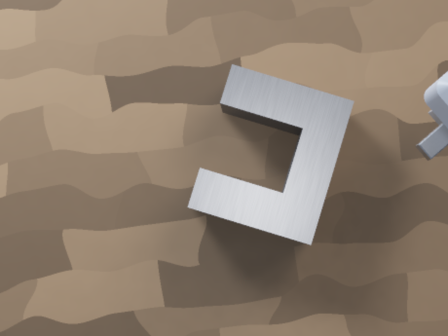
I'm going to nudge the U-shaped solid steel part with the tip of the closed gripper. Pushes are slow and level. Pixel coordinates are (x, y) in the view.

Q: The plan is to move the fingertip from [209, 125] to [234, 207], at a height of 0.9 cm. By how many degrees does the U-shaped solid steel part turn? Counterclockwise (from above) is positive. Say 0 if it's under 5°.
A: 26
